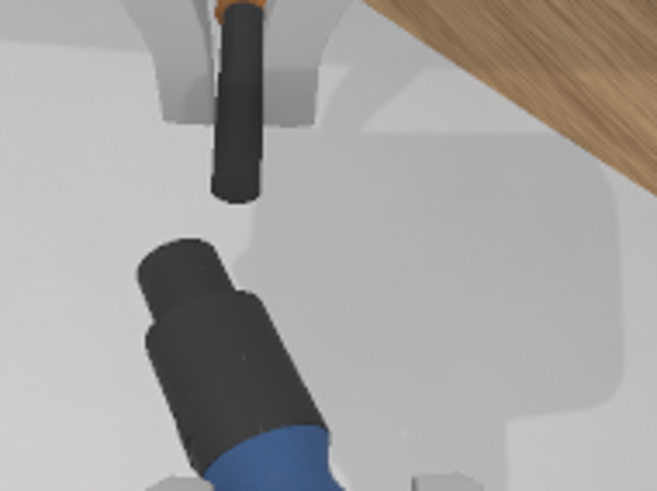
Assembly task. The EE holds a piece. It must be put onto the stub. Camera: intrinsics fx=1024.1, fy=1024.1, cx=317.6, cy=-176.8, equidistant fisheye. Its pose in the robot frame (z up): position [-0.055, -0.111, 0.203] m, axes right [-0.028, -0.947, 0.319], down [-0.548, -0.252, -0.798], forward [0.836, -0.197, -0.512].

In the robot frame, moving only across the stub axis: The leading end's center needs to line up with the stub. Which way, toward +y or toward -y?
-y

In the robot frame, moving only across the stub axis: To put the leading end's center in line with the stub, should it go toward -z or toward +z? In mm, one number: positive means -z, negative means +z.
-1.9

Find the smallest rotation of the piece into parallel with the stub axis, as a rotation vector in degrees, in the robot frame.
[1, -12, -20]

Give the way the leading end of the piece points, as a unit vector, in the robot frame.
[0.92, 0.34, -0.18]

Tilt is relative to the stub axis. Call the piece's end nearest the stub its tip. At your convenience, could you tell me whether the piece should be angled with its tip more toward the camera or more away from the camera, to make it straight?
Toward
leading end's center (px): [176, 265]
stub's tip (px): [235, 190]
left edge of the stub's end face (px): [210, 188]
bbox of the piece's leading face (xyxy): [135, 236, 216, 291]
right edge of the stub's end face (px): [261, 192]
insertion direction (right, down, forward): [-0.02, -0.57, 0.82]
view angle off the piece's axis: 54°
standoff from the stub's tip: 12.6 mm
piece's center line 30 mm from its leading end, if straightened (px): [160, 478]
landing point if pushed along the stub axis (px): [182, 187]
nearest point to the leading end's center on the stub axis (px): [232, 267]
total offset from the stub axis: 7.3 mm
